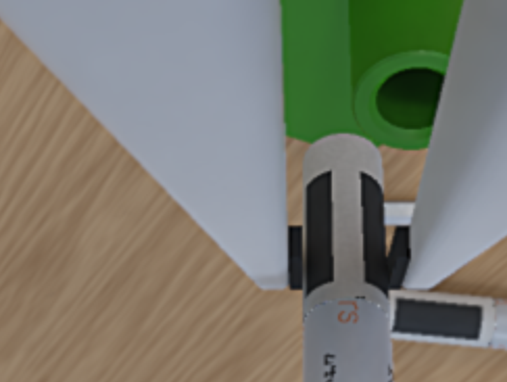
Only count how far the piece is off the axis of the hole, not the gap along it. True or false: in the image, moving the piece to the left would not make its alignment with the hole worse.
False
